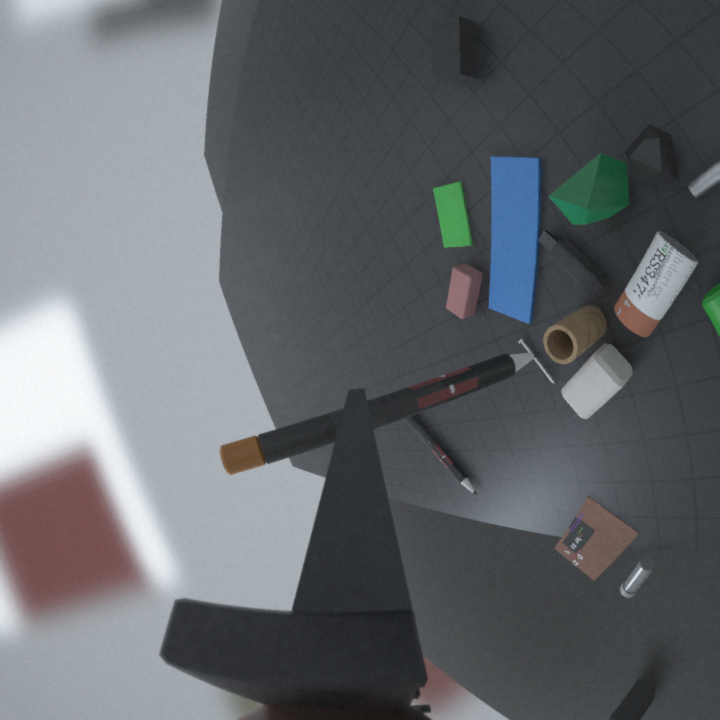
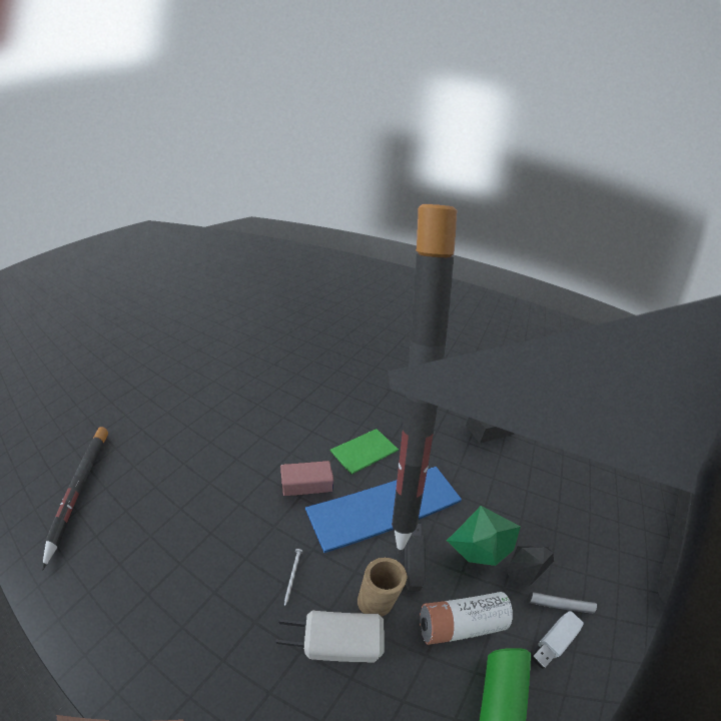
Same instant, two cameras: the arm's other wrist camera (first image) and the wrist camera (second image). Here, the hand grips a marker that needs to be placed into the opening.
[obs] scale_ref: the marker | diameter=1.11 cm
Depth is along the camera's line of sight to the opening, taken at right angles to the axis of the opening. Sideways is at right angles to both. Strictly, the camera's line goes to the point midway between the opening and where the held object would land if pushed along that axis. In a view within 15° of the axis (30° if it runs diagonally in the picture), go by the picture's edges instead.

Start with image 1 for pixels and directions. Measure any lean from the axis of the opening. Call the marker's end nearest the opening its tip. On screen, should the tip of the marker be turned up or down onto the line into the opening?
up
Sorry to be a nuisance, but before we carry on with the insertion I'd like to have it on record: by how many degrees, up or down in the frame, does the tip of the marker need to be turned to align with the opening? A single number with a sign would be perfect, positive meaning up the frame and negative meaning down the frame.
+8°
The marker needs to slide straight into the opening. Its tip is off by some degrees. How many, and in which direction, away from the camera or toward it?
6 degrees, toward the camera.
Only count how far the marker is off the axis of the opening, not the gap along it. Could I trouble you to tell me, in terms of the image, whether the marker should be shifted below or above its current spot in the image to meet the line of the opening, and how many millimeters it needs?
Below, 2.5 mm
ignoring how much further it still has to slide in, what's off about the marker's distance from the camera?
it's too close
